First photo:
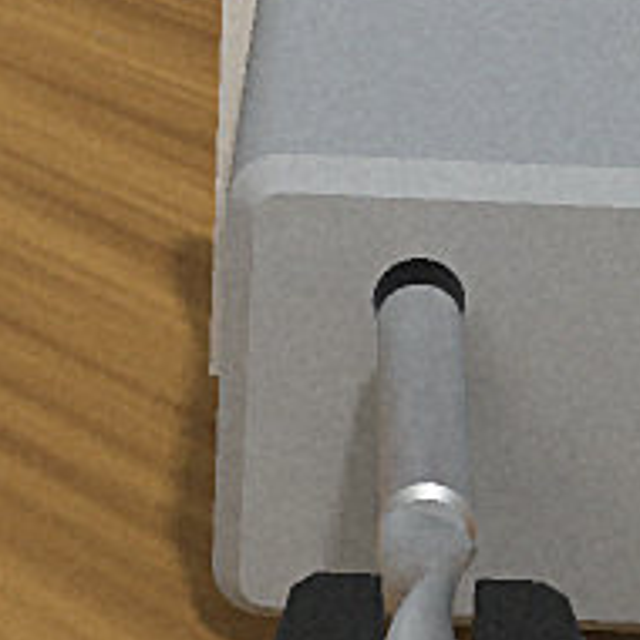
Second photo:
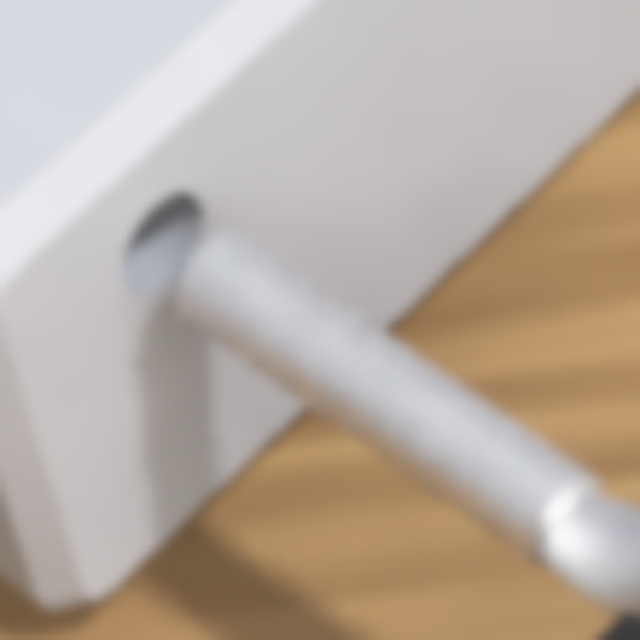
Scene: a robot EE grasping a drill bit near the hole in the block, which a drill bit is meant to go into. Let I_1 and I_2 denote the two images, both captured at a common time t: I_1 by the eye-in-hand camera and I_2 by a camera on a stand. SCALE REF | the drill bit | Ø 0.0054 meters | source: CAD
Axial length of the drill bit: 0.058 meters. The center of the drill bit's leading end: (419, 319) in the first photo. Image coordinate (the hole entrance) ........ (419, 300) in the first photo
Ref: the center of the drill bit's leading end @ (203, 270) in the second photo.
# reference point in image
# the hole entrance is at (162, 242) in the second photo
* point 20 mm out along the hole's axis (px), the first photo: (424, 453)
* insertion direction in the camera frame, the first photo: [-0.01, -0.23, 0.97]
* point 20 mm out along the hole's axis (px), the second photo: (443, 436)
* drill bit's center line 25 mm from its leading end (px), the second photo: (561, 517)
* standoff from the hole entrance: 3 mm
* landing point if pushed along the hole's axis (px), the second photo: (161, 240)
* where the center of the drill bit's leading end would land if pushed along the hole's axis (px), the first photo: (418, 298)

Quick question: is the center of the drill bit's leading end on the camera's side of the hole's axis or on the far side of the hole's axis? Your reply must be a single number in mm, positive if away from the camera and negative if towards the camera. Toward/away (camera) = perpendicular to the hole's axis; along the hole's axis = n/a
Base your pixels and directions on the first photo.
0
